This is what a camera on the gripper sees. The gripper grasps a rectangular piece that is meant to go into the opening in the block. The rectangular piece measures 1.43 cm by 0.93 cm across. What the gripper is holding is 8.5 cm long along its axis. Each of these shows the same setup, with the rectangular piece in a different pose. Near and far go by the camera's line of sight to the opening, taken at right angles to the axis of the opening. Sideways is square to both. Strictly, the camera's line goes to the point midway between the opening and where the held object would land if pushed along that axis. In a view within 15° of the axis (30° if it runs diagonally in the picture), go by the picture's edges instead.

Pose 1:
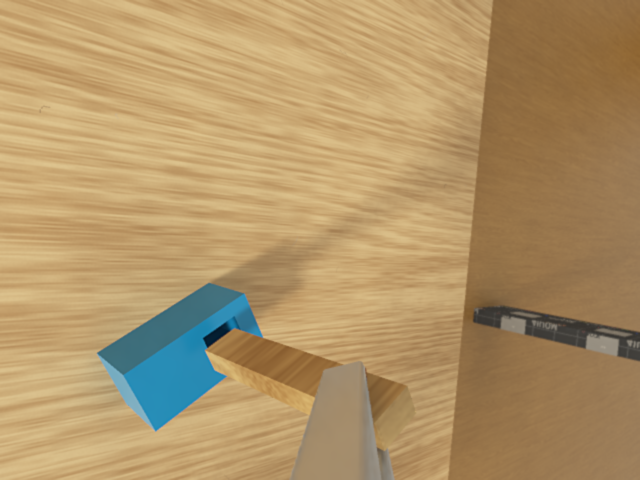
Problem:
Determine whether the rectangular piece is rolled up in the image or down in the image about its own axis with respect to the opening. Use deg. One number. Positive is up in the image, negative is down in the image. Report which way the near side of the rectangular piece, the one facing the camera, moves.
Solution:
0.0
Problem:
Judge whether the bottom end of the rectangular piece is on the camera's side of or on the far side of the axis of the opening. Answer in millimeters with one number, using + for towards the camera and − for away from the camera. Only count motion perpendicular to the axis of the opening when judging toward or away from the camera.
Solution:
+4
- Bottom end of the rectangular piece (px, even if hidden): x=224, y=348
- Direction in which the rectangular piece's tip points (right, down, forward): [-0.67, -0.05, 0.74]

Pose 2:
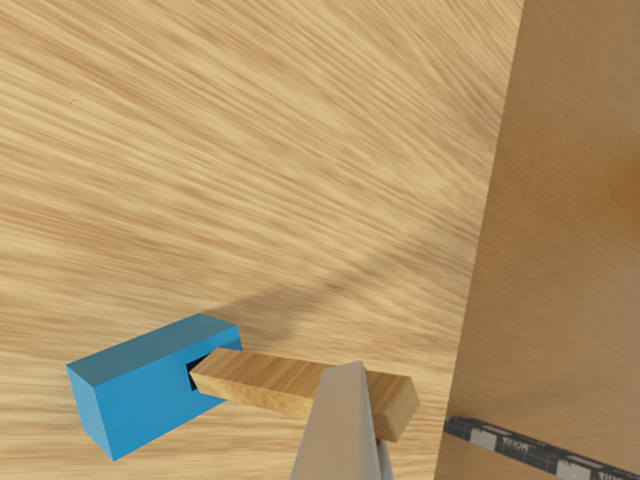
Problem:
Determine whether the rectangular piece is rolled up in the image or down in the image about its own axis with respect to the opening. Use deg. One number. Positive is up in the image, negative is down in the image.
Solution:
-13.5
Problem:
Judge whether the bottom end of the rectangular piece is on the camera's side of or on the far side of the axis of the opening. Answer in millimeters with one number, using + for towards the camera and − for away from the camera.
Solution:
+1
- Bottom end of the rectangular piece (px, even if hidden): x=208, y=369
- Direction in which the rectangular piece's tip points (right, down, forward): [-0.75, 0.05, 0.66]
